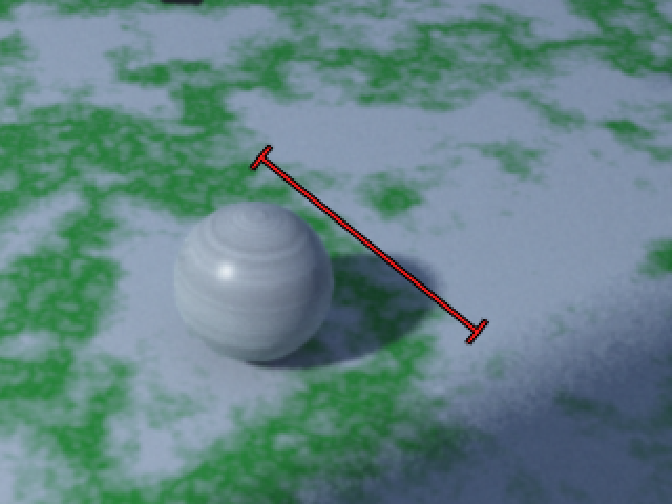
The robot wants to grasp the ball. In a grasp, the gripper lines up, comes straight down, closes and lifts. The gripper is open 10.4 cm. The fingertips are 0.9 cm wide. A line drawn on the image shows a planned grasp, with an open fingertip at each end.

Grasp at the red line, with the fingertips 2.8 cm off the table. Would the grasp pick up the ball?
No.
